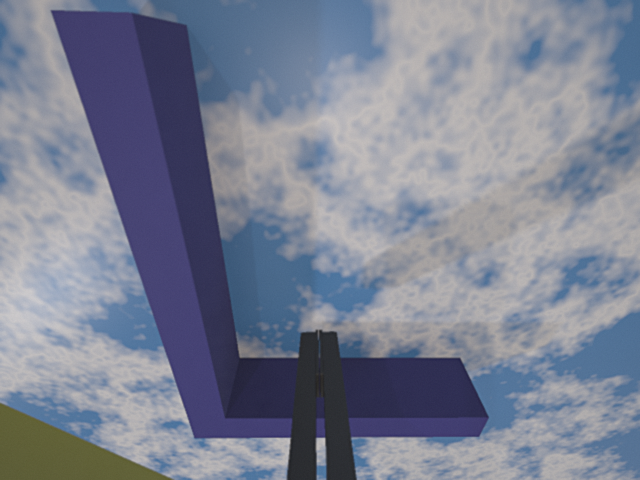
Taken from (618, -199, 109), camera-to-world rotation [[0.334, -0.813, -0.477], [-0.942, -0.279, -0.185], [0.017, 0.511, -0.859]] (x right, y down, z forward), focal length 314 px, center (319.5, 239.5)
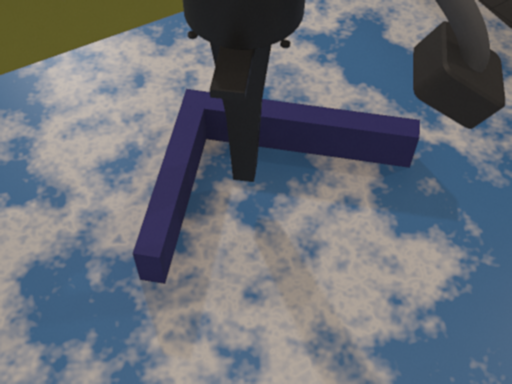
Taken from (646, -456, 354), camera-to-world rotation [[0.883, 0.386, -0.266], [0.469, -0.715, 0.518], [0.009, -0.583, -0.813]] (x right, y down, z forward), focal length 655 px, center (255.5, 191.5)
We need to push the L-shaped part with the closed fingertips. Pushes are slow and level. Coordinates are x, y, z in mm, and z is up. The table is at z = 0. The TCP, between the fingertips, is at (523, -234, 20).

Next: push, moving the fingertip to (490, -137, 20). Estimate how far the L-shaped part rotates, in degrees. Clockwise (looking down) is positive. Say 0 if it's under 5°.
0

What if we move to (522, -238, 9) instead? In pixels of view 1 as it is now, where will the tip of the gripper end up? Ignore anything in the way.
(326, 325)
